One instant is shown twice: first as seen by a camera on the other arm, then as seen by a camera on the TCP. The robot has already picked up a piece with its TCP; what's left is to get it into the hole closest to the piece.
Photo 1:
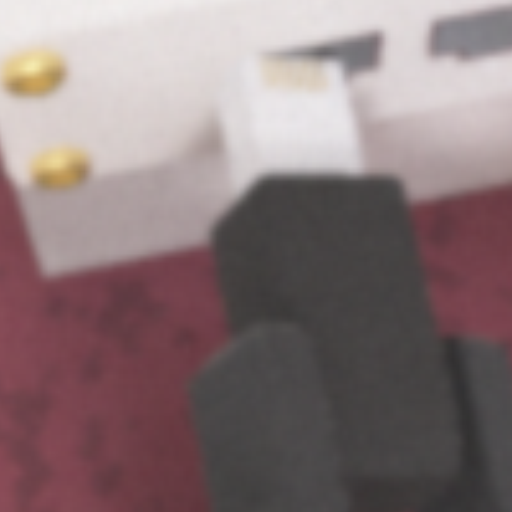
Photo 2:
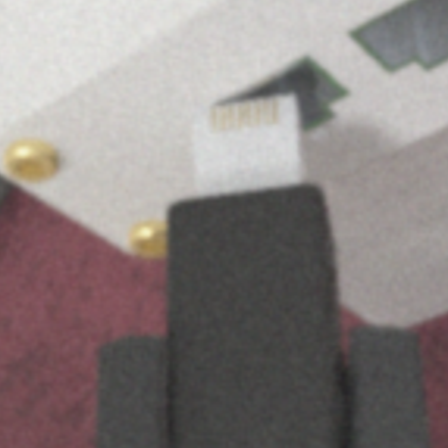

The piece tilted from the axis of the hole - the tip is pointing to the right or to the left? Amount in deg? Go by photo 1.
Right, 1°

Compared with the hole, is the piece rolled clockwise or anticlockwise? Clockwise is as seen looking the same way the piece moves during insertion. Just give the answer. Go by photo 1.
Clockwise
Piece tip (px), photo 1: [276, 72]
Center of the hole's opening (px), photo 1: [317, 62]
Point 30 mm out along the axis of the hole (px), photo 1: [379, 324]
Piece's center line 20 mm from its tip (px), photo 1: [313, 246]
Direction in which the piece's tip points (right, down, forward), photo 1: [-0.19, -0.93, 0.30]
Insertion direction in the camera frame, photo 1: [-0.21, -0.93, 0.30]
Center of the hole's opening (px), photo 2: [280, 100]
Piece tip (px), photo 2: [248, 118]
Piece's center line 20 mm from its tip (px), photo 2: [254, 263]
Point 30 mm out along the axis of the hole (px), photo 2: [294, 325]
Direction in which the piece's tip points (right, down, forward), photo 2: [-0.01, -0.88, 0.47]
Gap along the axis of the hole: 0.2 mm
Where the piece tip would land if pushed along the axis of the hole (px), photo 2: [248, 116]
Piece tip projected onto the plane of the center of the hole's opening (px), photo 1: [275, 70]
